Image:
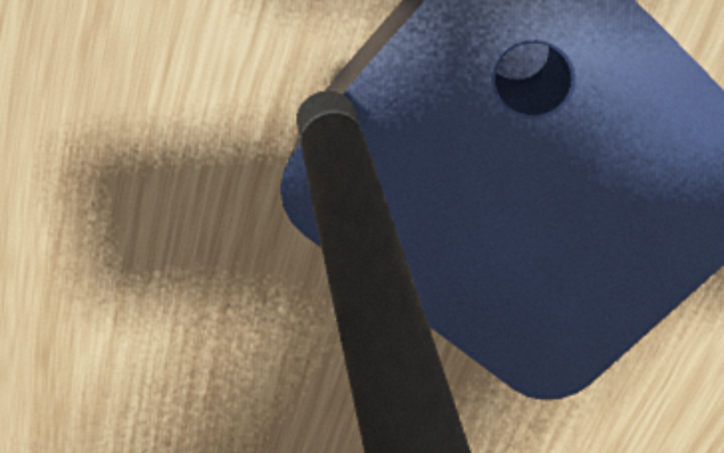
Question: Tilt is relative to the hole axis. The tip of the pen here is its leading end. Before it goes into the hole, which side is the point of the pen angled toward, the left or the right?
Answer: It's angled toward the left.
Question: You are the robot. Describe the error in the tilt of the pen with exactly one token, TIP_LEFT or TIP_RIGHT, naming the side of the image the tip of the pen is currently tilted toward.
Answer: TIP_LEFT
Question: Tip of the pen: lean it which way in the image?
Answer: Right
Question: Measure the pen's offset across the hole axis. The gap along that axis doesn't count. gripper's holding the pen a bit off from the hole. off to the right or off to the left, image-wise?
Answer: to the left
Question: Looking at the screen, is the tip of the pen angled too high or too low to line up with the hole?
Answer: Too high
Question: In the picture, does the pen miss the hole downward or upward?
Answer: It misses downward in the picture.
